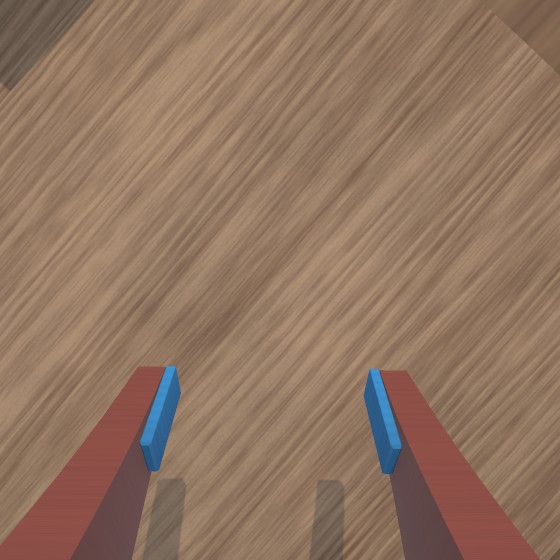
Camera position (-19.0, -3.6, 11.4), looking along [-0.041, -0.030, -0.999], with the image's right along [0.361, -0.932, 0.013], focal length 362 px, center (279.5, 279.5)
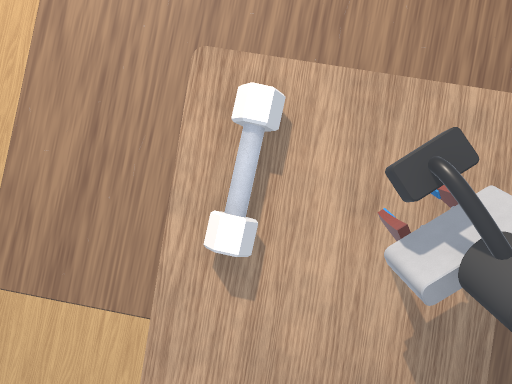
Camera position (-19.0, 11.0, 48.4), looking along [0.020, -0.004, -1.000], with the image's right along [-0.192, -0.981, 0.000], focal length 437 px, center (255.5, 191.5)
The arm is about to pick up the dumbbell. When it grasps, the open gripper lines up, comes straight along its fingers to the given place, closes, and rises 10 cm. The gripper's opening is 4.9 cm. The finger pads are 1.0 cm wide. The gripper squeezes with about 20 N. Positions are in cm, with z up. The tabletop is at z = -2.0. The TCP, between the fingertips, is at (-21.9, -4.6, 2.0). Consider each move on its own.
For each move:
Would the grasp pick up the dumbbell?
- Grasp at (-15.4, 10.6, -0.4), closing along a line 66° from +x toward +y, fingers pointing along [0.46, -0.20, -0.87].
Yes
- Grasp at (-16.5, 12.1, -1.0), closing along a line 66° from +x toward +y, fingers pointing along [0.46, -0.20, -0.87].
Yes
